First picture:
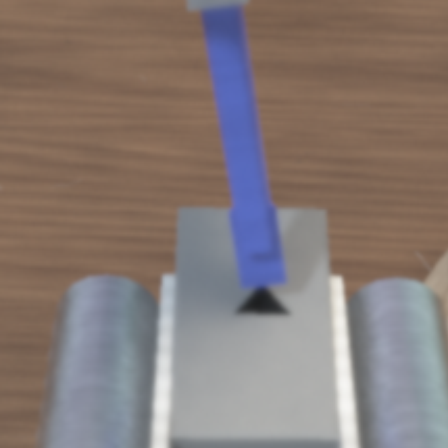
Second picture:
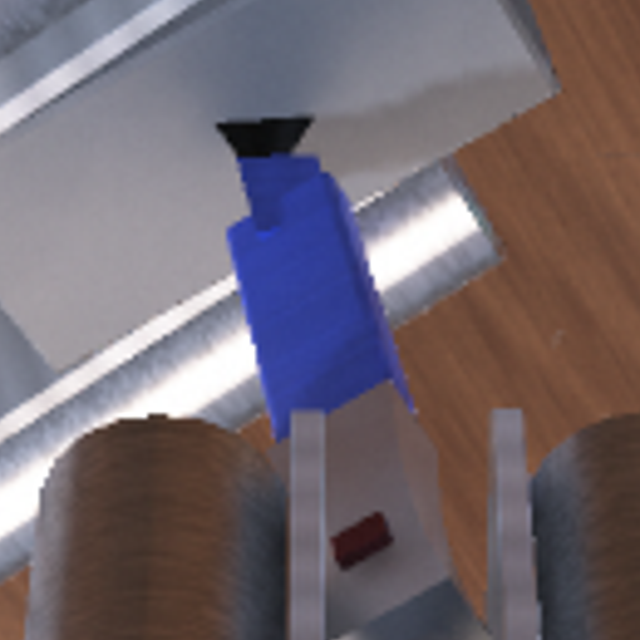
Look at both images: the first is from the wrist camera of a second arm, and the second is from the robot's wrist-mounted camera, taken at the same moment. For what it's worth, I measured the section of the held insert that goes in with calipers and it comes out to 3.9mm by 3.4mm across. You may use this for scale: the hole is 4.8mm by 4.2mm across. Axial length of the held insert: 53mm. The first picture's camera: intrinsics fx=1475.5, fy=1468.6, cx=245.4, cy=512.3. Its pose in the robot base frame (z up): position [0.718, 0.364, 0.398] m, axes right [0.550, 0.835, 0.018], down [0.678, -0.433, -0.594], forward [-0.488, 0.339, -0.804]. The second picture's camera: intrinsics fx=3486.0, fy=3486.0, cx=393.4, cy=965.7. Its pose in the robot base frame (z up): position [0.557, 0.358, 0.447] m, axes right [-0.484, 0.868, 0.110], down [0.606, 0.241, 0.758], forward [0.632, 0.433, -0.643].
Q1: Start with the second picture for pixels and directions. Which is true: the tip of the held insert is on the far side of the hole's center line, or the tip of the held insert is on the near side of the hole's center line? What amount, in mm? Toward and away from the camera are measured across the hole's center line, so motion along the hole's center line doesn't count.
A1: 0 mm

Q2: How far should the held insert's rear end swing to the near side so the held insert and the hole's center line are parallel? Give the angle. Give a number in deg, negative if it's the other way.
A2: -9.0

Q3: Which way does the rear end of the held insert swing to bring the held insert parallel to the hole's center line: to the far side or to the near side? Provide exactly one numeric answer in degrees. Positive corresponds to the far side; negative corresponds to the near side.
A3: 9.0
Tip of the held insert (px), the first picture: (264, 278)
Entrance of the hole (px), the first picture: (262, 303)
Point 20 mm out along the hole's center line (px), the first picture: (268, 105)
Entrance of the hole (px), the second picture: (264, 144)
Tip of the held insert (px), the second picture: (276, 176)
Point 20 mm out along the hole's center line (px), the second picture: (332, 396)
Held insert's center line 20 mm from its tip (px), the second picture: (331, 376)
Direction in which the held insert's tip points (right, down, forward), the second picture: [-0.15, -0.62, 0.77]
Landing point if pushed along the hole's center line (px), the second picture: (268, 144)
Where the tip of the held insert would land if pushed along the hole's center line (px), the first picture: (263, 302)

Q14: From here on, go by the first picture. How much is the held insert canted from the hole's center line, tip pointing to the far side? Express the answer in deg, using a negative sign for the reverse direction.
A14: -2.5

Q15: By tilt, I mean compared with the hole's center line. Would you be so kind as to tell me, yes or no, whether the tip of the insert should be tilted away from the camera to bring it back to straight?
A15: Yes
